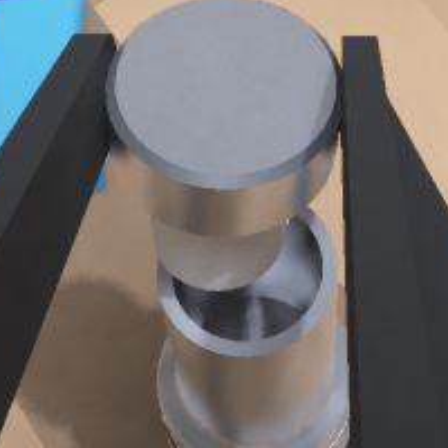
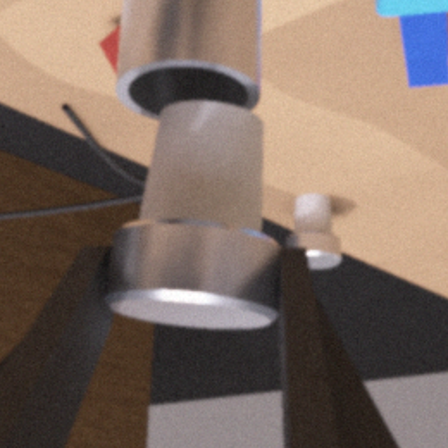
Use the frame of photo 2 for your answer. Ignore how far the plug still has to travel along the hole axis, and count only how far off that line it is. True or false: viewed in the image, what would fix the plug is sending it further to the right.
False
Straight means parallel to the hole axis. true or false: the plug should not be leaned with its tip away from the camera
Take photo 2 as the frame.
false
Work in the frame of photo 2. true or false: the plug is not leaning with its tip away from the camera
true
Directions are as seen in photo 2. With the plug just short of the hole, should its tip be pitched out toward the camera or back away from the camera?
Back away from the camera
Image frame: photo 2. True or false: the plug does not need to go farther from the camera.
True
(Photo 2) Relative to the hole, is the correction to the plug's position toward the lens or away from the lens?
Toward the lens
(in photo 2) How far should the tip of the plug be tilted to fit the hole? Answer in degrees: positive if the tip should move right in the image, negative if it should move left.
-4°
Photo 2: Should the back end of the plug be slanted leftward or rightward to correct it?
It should be slanted rightward.
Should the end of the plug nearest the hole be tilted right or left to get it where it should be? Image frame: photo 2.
left
